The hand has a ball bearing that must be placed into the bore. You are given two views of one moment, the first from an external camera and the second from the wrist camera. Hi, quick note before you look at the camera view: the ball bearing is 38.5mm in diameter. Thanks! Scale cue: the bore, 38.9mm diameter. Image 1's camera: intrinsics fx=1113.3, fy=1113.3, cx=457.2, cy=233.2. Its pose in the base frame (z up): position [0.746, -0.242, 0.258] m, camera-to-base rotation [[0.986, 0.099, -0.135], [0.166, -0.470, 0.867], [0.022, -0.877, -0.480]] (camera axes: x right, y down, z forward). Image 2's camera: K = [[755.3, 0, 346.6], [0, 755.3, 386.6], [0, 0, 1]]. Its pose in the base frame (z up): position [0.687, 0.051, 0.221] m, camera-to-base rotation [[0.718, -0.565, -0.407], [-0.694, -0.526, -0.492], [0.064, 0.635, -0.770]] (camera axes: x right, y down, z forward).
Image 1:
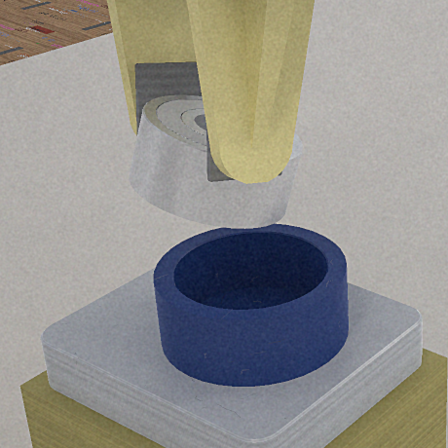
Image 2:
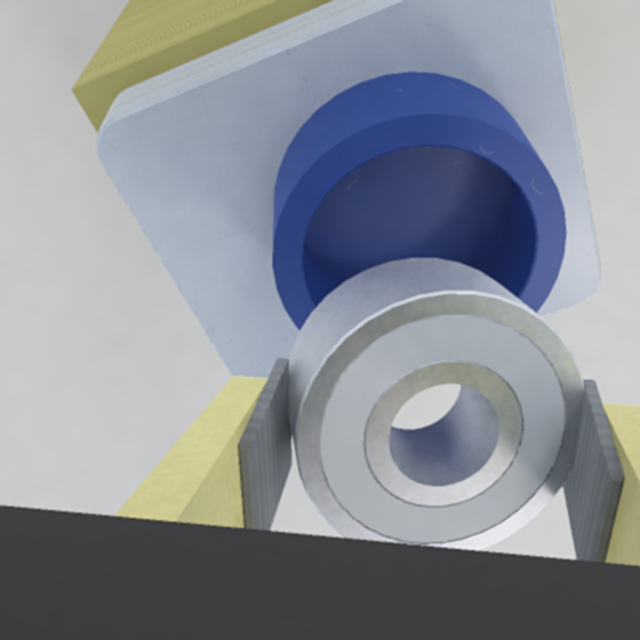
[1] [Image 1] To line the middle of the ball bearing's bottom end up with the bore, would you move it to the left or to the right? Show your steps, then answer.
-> Leading end at (209, 191), bore at (251, 267)
Gap along the axis ≈ 22.6 mm
Pushed straight in, it lands at (216, 271)
Its miss has a component of 34.7 px to the left
Scale that way ≈ 3.99 px/mm
Offset = 34.7 / 3.99 = 8.7 mm
=> Right

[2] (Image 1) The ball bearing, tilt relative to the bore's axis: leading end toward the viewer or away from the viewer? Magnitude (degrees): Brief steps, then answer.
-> If it were straight, the ball bearing would be seen about 64° from end-on
It's seen about 67° from end-on
Its back end leans 67 - 64 = 3° away from the viewer, so its leading end points toward the viewer
=> 3° toward
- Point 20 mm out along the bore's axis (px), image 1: (245, 198)
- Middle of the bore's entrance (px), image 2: (419, 260)
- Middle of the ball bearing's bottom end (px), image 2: (413, 384)
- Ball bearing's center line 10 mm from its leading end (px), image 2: (430, 412)
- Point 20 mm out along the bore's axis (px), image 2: (438, 330)
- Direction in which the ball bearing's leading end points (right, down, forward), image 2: [-0.15, -0.38, 0.91]
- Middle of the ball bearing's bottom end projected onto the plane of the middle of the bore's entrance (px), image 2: (396, 302)

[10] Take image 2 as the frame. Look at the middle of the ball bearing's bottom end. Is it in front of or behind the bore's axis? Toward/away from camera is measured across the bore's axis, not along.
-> Behind

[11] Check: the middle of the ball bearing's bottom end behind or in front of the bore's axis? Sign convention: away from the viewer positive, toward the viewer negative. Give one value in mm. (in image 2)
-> 6.8

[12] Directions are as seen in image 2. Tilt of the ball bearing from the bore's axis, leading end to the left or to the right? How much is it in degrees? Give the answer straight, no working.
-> 9° left

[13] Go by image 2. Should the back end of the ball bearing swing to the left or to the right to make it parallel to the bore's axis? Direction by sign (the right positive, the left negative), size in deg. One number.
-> -9
